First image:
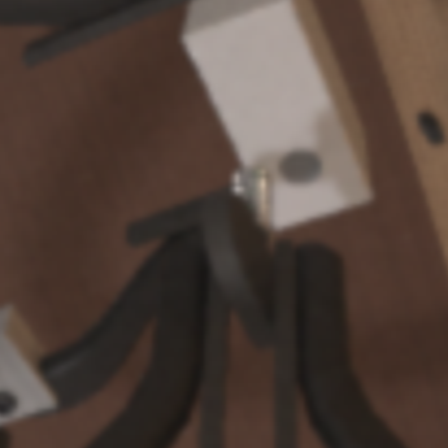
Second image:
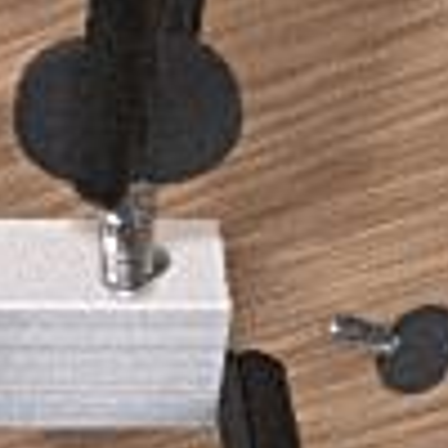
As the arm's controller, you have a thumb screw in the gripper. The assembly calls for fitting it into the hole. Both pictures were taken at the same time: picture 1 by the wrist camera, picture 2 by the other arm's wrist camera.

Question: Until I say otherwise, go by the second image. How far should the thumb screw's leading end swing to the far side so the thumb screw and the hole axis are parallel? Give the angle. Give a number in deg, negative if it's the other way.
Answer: 1

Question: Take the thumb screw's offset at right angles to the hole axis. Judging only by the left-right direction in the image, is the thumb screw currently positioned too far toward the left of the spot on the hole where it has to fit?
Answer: Yes

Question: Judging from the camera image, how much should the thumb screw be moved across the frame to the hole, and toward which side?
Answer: 1.6 mm toward the right

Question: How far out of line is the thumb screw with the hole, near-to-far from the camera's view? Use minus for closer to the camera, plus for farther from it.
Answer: -5.8 mm

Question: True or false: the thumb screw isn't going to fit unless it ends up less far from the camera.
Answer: False
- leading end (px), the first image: [252, 180]
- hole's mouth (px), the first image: [300, 167]
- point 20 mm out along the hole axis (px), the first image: [302, 265]
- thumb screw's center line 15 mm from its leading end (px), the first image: [250, 251]
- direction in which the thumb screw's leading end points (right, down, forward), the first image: [0.02, -0.58, 0.82]
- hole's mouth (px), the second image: [143, 260]
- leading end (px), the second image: [126, 278]
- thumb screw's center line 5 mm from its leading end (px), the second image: [126, 237]
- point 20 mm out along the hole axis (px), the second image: [152, 90]
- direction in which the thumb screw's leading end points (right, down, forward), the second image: [0.02, 0.72, 0.69]
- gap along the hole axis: 2.7 mm
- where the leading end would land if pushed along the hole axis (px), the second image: [125, 299]
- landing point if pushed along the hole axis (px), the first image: [253, 168]

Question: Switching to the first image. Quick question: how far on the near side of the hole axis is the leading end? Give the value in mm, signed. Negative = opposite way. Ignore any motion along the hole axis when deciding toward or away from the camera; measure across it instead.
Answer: -0.2
